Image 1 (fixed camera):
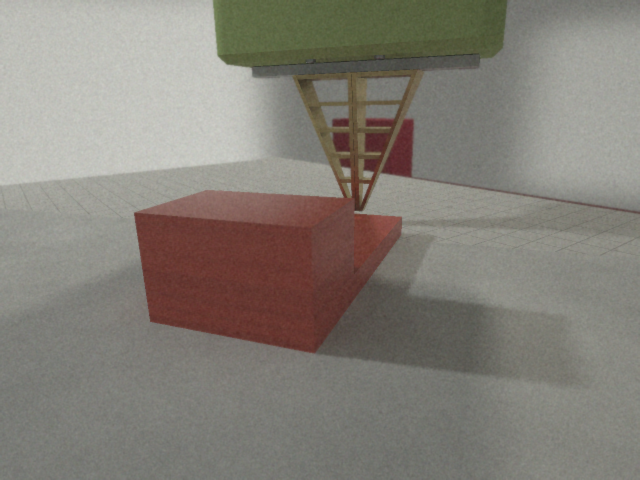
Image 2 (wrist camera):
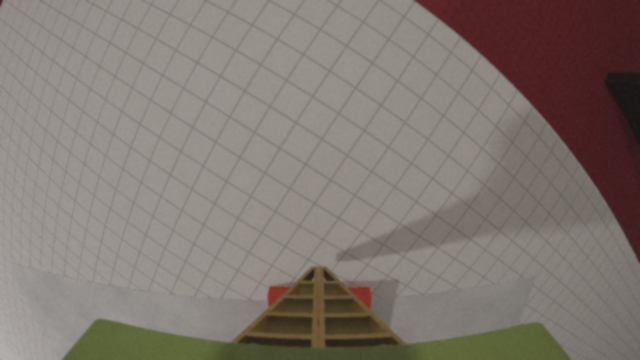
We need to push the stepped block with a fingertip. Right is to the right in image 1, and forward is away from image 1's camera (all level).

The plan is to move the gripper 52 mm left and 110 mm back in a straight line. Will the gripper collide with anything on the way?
Yes.
